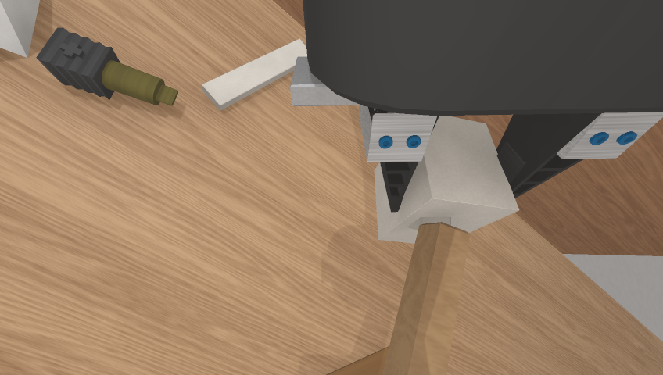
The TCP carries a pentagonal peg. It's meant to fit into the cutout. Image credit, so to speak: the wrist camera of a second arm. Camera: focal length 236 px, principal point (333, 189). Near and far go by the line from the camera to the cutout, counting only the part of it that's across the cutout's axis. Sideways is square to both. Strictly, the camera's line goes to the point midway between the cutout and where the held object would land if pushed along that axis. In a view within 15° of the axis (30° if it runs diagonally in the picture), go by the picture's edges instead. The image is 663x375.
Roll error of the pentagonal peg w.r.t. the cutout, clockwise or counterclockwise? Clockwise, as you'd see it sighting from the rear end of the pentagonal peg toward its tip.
clockwise
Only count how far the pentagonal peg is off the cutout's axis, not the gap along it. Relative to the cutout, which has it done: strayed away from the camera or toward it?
toward
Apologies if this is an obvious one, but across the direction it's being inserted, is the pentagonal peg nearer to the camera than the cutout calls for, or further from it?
nearer
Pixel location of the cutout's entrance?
(430, 224)
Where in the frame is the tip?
(444, 229)
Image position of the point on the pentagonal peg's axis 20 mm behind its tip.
(434, 279)
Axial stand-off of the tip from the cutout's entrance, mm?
5.2 mm
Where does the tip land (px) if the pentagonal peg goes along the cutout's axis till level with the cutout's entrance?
(442, 217)
